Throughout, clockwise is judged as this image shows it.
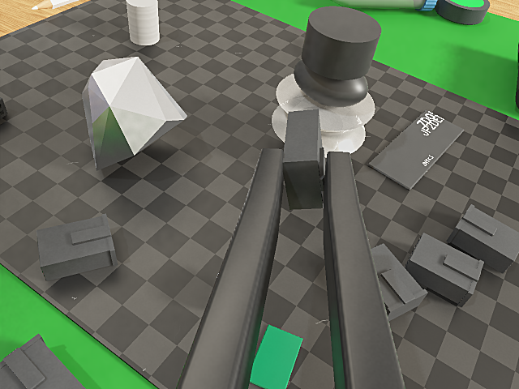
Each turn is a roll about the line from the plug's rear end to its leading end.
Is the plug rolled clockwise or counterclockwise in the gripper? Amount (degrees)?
8 deg counterclockwise
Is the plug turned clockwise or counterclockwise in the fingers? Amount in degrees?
8 deg counterclockwise
